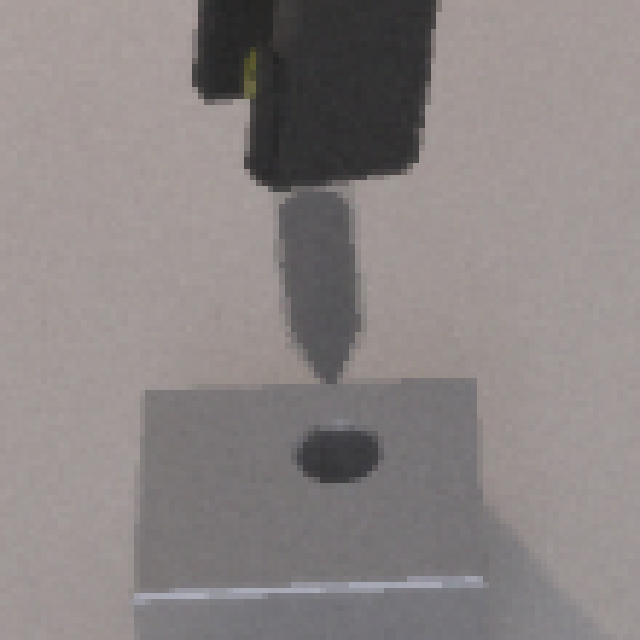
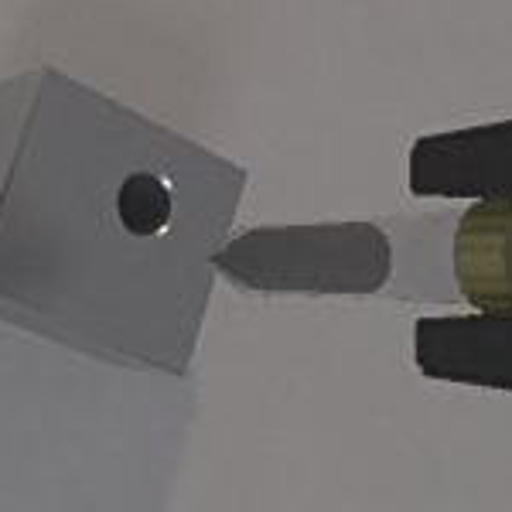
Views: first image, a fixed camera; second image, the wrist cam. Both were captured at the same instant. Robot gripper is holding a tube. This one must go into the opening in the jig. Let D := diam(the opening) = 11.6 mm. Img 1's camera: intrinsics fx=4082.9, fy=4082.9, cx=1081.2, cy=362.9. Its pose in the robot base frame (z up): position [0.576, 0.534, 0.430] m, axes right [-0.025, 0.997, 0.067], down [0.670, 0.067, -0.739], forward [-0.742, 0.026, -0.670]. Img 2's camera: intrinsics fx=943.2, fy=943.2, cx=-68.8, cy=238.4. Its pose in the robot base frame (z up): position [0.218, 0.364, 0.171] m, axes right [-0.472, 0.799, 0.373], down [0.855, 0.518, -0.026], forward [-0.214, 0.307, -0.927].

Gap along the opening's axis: 23.4 mm
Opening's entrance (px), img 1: [338, 451]
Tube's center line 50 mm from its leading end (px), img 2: [504, 255]
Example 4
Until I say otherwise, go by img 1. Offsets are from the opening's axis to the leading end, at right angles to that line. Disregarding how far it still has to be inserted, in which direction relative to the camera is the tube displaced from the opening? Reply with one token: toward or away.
toward
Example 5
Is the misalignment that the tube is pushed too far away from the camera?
No
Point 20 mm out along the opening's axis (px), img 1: [330, 347]
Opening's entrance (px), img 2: [147, 203]
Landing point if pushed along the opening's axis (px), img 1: [339, 506]
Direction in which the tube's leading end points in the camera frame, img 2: [-0.36, 0.03, 0.93]
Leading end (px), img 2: [213, 259]
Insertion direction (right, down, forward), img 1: [-0.07, 0.74, 0.67]
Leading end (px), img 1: [330, 383]
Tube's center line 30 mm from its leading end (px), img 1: [314, 215]
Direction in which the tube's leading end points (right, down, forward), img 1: [-0.05, 0.74, 0.67]
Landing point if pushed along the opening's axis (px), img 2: [129, 260]
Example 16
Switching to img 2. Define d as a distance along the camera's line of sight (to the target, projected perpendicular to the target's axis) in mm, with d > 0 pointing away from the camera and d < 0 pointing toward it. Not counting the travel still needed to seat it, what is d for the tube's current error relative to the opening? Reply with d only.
-4.5
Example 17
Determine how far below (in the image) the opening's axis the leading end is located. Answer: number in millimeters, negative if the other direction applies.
10.2
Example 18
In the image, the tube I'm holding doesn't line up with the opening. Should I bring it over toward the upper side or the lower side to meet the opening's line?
upper
